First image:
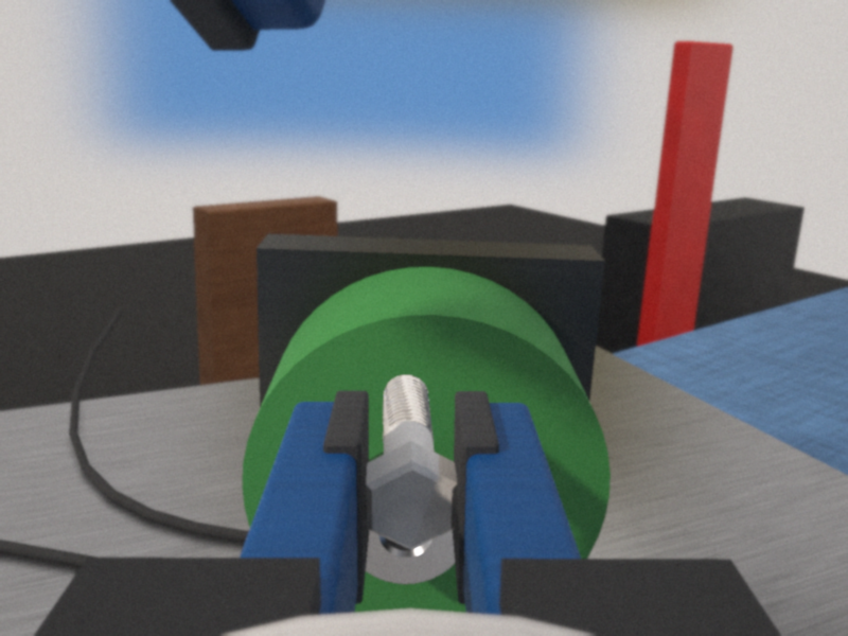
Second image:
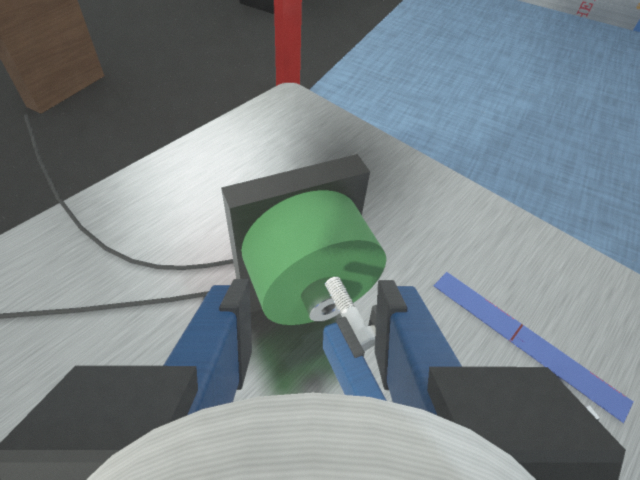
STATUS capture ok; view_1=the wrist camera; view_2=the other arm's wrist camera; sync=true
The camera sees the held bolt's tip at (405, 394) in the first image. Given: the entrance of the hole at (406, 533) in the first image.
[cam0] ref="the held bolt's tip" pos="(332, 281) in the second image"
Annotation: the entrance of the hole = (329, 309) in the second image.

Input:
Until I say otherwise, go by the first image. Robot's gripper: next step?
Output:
Swing the held bolt's back end 2 degrees to the left and 3 degrees toward the viewer, pivoting on its tip. Shift the held bolt 0.6 mm to the right and 28.3 mm away from the viewer. Then push it straight in.
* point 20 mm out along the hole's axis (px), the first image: (404, 599)
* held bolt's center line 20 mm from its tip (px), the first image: (408, 451)
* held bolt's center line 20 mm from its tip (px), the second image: (351, 315)
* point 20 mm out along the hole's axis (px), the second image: (345, 341)
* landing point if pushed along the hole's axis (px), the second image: (331, 280)
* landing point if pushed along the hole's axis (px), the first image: (405, 393)
